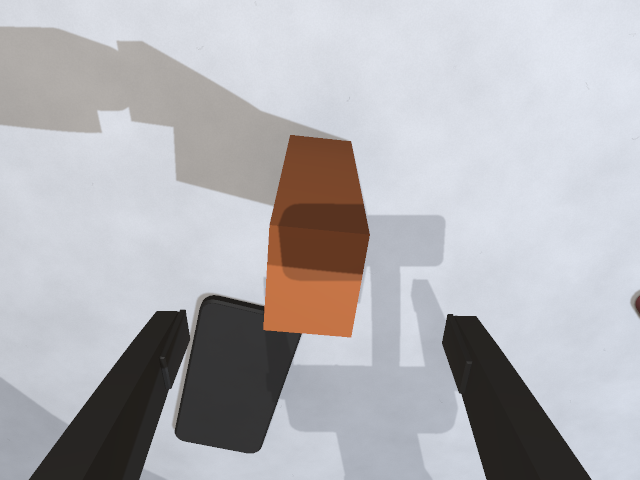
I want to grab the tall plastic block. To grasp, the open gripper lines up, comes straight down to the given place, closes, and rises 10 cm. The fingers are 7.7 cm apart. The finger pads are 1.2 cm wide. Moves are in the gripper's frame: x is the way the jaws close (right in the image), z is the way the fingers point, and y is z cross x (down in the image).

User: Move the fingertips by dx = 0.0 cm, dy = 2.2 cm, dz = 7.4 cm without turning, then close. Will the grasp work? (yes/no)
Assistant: yes

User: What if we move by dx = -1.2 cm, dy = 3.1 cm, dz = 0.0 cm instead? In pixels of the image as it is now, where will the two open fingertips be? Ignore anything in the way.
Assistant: (163, 396) and (394, 399)

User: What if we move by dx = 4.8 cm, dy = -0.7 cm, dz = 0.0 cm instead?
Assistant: (349, 306) and (610, 311)

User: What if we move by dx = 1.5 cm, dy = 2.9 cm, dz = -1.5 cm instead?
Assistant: (238, 431) and (492, 434)

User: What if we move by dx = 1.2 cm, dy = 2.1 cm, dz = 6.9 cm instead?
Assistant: (259, 263) and (426, 265)

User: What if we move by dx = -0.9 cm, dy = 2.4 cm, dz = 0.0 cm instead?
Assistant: (171, 381) and (407, 385)

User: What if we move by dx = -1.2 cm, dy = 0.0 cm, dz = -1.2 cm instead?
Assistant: (134, 350) and (410, 354)

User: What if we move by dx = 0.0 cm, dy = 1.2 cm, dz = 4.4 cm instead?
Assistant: (220, 277) and (413, 280)
